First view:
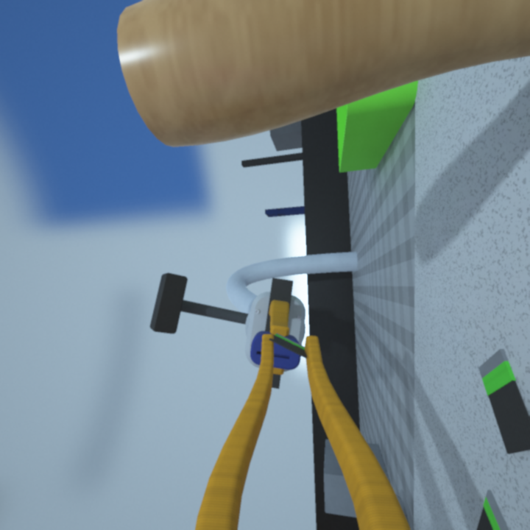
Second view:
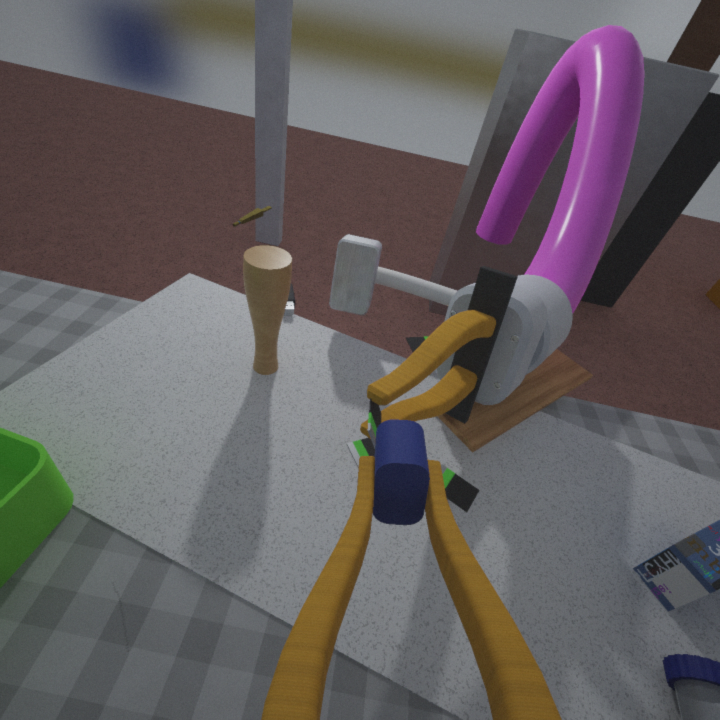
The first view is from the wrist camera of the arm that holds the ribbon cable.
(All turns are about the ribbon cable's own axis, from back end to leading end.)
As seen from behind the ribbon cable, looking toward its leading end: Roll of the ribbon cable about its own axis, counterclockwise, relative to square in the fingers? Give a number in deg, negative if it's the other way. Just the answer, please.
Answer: -23
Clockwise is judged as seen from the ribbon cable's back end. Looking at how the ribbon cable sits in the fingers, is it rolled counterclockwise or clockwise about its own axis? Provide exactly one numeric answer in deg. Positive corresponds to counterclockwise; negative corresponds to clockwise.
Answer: -23
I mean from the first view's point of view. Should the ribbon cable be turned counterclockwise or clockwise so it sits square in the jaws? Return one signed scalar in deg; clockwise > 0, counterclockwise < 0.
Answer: -23
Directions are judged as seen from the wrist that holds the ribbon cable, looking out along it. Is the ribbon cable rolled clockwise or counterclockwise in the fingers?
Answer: clockwise
